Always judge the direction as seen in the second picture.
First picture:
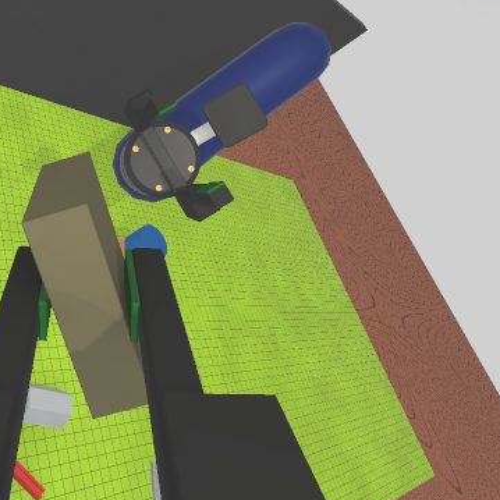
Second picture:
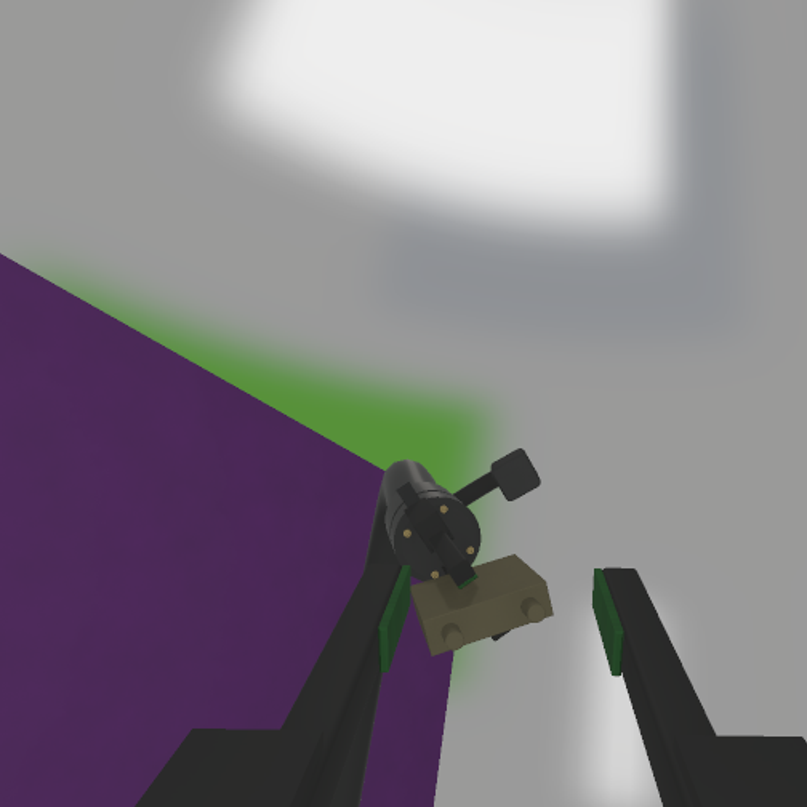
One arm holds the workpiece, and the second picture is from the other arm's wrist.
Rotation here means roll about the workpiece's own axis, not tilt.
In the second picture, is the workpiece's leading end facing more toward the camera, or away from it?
toward
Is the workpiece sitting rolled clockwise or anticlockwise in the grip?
clockwise
